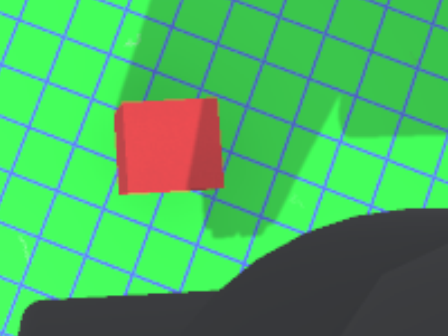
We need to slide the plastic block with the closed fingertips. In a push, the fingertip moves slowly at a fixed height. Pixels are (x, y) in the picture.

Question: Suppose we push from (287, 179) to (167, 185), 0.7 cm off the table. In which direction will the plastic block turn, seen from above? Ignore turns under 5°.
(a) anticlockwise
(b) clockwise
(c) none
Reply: b
